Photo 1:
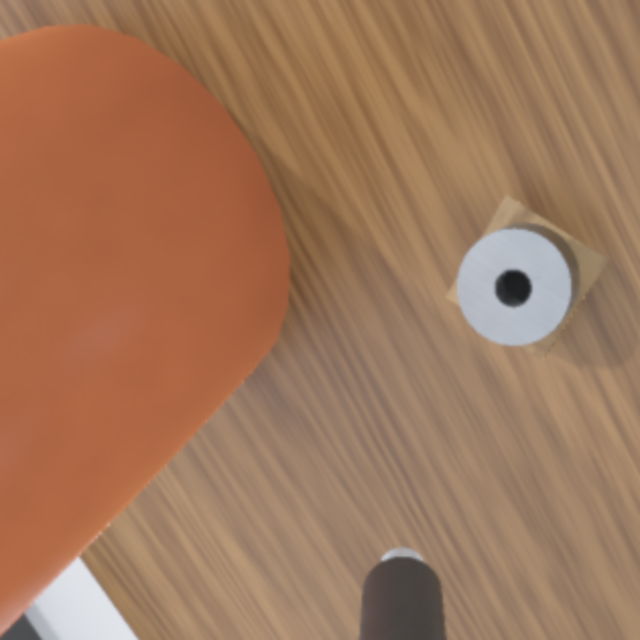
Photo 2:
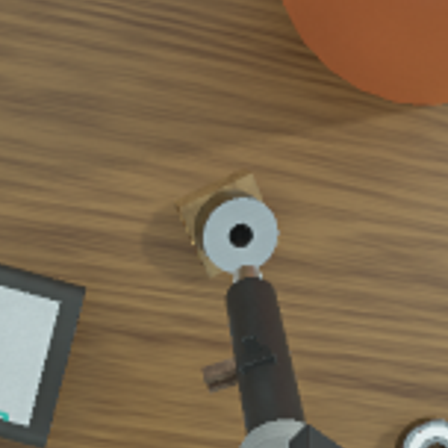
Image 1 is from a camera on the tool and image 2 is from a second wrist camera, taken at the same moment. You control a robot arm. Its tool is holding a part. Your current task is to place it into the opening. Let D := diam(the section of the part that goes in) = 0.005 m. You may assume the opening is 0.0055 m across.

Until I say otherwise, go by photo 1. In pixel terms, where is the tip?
(402,568)

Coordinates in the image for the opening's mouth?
(513,288)

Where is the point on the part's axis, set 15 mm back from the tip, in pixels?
(402,628)

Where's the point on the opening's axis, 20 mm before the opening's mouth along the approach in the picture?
(483,311)

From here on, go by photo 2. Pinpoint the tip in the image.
(246,276)

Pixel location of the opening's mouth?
(240,235)

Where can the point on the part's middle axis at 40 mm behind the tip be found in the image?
(276,431)

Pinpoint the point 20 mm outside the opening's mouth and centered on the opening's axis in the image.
(266,259)

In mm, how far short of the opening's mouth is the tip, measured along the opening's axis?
64 mm

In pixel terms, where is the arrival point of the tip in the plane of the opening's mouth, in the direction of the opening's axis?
(167,193)

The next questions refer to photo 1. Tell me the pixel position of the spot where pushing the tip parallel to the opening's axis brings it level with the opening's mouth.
(518,416)

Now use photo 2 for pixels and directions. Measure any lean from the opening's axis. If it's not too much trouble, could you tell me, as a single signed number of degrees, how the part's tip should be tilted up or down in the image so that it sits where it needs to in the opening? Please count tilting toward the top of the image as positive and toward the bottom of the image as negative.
-13.8°

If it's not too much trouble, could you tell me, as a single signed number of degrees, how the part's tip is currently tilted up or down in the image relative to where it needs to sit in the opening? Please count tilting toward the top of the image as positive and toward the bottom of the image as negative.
+13.8°

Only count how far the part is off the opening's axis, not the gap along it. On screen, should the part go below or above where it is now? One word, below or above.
below

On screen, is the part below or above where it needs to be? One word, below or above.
above

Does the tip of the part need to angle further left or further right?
Further left

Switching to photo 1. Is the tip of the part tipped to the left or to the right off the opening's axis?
left
